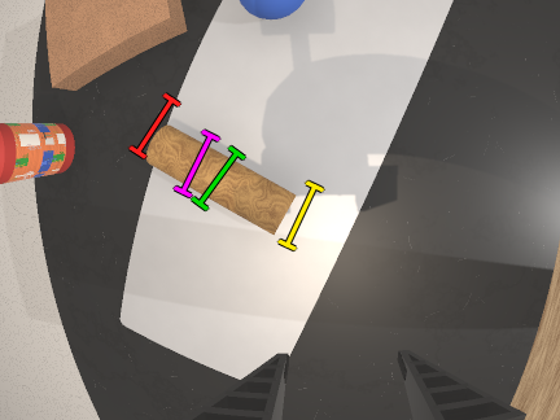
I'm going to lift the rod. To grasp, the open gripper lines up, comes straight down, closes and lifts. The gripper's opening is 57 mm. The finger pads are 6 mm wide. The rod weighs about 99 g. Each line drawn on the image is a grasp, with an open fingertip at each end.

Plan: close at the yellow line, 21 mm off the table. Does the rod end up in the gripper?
No.
